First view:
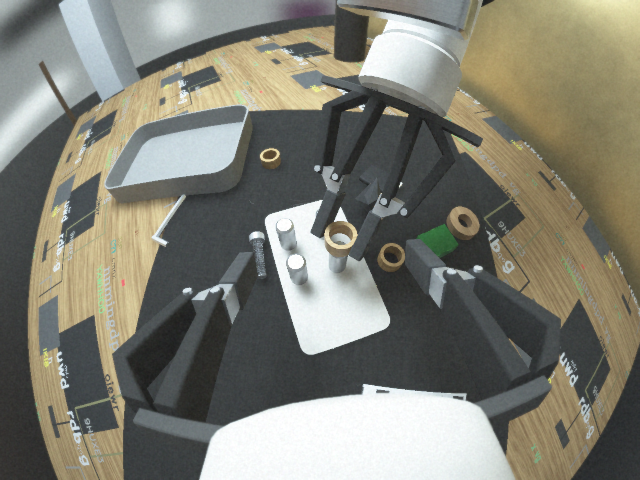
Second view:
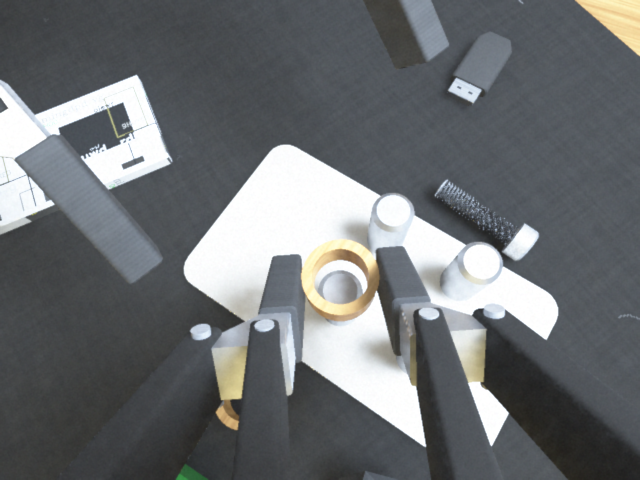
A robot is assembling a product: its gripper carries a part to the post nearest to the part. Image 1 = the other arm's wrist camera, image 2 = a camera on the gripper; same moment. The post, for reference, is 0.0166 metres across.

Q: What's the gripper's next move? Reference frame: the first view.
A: It's lined up and straight, so push it straight on.
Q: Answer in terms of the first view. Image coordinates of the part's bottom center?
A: [339, 243]
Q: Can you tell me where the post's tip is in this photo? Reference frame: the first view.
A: [339, 248]
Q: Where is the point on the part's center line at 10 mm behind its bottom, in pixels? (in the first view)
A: [340, 237]
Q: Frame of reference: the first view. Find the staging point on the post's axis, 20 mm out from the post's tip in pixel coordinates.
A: [340, 236]
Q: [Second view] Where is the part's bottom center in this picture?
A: [340, 285]
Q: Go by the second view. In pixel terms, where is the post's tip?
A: [340, 290]
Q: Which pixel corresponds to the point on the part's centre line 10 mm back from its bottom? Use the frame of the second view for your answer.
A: [340, 278]
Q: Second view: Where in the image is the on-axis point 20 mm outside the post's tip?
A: [340, 277]
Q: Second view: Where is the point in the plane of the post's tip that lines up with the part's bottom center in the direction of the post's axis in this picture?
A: [340, 291]
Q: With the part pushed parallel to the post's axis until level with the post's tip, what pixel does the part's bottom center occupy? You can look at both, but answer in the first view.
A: [339, 248]
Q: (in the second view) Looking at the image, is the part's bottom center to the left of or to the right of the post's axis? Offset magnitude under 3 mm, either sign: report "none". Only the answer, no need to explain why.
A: none
